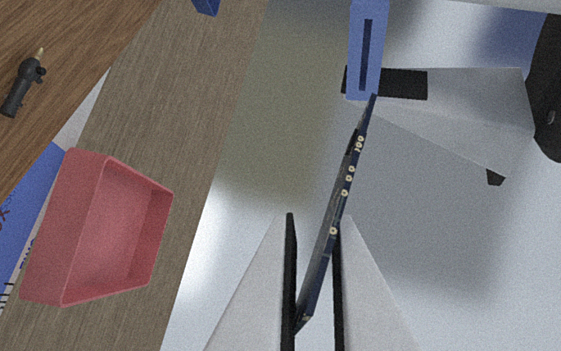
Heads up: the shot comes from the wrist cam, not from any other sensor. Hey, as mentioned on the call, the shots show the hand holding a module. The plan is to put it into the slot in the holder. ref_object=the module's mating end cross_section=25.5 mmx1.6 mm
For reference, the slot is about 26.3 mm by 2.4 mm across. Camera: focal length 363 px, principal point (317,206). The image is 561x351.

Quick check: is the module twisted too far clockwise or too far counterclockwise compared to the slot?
clockwise

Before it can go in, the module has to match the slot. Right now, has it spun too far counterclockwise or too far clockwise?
clockwise
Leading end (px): (360,124)
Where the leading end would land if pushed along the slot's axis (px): (362,75)
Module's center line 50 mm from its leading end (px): (315,267)
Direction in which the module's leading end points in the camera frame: [0.27, -0.80, 0.54]
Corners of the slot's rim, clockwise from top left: (364,18), (372,19), (365,90), (358,90)
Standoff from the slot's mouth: 24.2 mm

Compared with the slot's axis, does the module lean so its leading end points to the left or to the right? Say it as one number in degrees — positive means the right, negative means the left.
10

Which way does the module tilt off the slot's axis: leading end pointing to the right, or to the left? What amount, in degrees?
Right, 10°

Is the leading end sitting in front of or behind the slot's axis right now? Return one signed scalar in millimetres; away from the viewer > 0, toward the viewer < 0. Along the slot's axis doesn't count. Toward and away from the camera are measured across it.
6.6

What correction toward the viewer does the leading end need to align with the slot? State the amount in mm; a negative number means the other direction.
6.6

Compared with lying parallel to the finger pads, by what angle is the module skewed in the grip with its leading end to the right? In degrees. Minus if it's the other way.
16
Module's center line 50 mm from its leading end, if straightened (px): (352,274)

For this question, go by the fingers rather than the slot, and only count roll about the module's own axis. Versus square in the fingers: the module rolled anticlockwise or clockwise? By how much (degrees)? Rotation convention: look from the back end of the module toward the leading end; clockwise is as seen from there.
Clockwise, 15°
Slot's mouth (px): (364,58)

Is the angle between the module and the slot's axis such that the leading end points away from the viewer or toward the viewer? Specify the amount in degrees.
Away, 1°

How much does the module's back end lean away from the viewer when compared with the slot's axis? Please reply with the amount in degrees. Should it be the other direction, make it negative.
-1
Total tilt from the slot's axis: 10°
